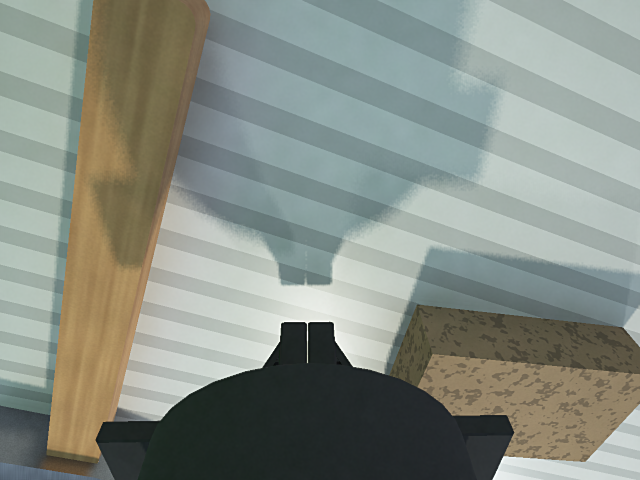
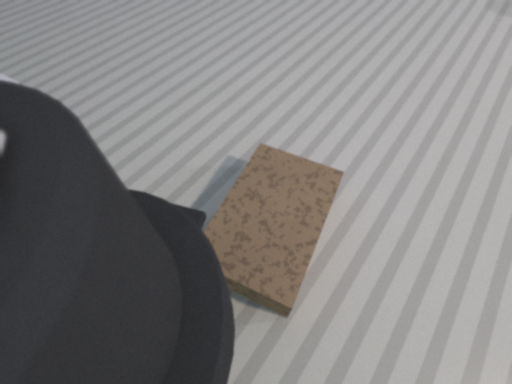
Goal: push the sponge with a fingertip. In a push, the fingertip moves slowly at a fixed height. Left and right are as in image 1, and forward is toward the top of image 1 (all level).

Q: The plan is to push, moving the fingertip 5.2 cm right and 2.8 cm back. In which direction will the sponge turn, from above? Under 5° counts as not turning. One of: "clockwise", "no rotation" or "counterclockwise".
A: no rotation

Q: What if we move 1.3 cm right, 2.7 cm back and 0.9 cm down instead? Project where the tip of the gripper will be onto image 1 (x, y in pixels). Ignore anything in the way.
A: (338, 358)

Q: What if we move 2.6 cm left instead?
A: (236, 330)

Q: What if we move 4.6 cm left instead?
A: (184, 331)
